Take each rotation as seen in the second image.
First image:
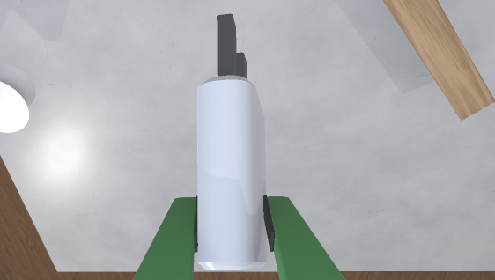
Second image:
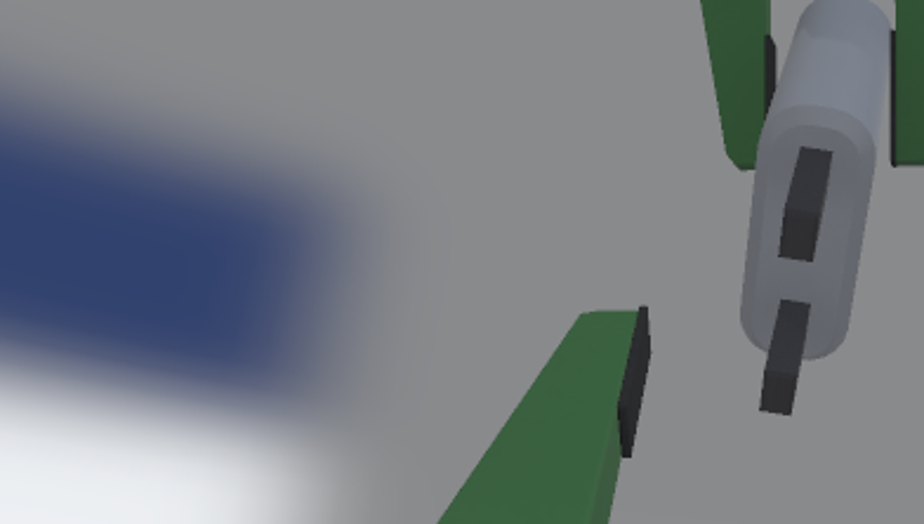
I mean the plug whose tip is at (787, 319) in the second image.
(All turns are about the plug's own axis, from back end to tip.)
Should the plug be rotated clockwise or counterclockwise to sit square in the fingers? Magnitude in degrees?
counterclockwise, 11.2°
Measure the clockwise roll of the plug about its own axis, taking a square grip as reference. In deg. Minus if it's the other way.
11.2
